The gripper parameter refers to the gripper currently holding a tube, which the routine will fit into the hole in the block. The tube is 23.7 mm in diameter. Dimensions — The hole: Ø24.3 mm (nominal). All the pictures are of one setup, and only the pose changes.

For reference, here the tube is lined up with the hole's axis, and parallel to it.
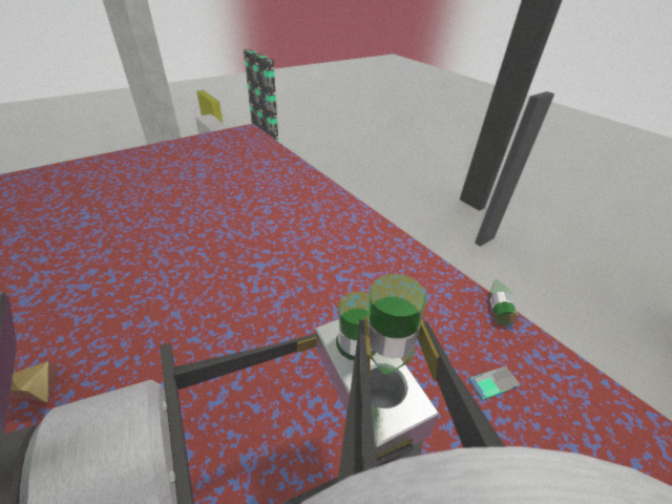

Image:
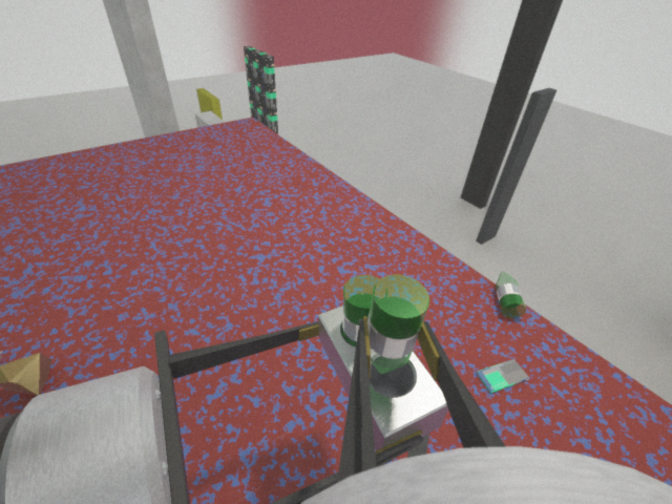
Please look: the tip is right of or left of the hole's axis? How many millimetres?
5.1 mm left

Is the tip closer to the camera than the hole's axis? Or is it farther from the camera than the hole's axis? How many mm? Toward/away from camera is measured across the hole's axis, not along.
1.3 mm farther
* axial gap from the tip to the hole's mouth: 0.3 mm
